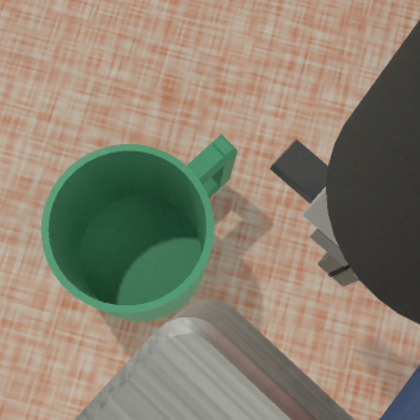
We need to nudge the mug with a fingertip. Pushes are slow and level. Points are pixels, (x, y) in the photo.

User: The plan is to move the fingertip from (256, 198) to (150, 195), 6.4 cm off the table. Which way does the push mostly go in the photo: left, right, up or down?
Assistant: left

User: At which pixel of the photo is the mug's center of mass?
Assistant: (144, 237)

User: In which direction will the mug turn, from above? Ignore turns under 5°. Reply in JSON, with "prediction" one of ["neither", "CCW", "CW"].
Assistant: {"prediction": "CCW"}
